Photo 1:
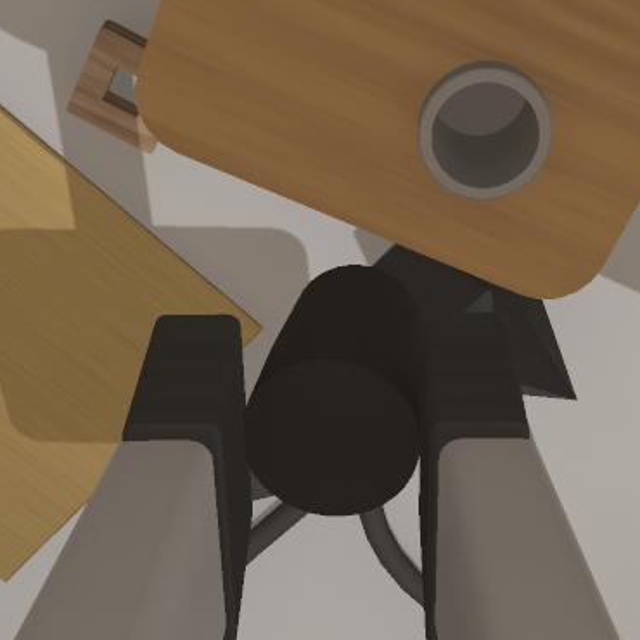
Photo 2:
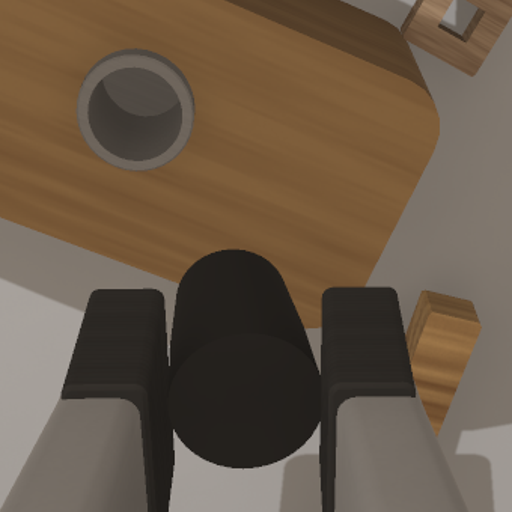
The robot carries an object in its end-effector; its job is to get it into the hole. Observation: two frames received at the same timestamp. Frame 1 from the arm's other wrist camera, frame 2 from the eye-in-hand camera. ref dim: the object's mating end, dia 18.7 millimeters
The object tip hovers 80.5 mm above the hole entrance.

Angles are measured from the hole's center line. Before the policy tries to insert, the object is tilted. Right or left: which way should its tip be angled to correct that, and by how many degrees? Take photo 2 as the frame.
Right, 4 degrees

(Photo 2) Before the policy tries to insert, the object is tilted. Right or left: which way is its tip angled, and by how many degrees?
Left, 4 degrees

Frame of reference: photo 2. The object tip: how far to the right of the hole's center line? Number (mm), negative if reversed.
+19.9
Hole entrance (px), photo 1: (485, 136)
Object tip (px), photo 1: (357, 324)
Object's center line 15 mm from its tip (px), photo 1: (344, 380)
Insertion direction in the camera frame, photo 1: [0.04, -0.55, 0.83]
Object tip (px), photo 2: (231, 301)
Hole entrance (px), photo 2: (135, 115)
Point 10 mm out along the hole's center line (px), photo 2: (131, 131)
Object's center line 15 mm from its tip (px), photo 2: (238, 349)
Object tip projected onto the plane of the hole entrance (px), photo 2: (233, 124)
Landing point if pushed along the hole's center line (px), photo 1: (372, 123)

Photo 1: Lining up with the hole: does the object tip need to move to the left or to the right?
Right

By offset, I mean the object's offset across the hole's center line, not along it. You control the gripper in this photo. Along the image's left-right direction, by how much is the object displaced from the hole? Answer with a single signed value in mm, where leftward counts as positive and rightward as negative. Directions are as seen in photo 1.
+19.7 mm
